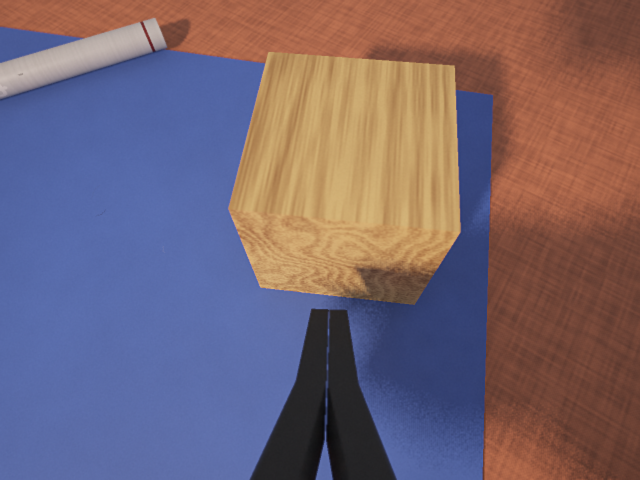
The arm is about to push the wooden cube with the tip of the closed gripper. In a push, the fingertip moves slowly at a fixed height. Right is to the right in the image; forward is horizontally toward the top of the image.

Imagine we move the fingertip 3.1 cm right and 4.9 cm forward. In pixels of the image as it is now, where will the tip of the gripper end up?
(417, 195)

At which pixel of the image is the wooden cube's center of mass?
(347, 188)

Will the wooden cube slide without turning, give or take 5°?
No
